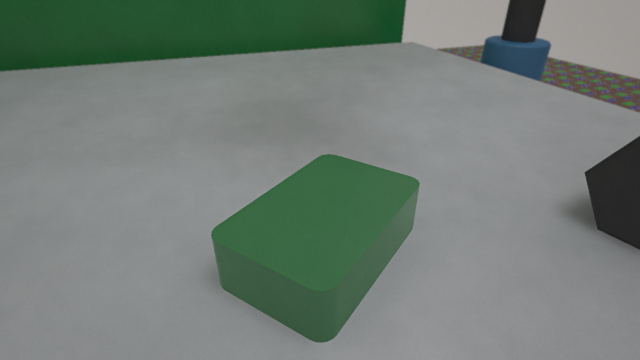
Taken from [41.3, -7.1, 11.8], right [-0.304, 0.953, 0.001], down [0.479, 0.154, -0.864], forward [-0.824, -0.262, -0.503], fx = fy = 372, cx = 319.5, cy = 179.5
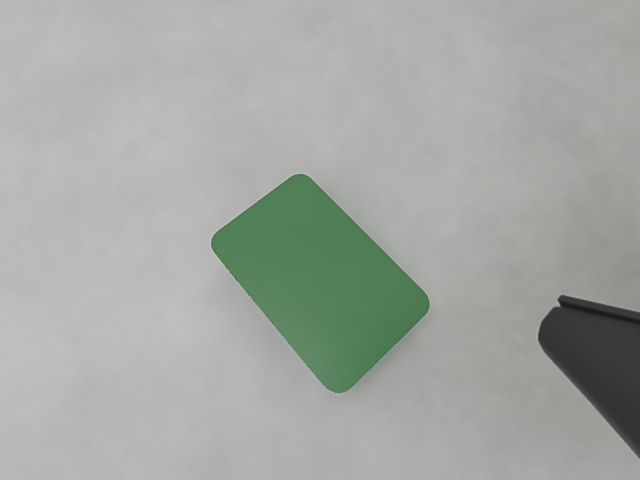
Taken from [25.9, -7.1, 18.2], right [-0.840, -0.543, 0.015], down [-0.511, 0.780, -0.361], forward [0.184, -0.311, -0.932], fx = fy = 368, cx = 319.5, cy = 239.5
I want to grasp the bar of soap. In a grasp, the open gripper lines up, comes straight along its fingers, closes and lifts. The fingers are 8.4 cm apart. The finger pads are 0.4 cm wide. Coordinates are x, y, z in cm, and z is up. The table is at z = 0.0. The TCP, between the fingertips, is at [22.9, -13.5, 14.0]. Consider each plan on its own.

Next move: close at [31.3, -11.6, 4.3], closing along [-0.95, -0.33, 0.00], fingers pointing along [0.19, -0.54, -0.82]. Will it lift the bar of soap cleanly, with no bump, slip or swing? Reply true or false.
false

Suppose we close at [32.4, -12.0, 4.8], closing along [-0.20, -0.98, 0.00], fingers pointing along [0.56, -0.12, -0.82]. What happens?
The fingers miss it, and close on air.

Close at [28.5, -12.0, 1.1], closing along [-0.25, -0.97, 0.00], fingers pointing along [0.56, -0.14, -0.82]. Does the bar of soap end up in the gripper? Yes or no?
Yes

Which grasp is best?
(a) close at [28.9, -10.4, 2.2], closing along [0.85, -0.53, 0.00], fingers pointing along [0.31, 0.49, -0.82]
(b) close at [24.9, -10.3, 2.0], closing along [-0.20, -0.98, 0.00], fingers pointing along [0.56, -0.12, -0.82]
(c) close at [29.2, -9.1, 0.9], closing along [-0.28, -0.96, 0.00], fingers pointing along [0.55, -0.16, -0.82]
(b)

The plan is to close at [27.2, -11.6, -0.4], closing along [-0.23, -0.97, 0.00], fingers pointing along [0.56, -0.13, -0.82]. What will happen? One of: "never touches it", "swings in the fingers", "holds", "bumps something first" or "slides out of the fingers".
bumps something first
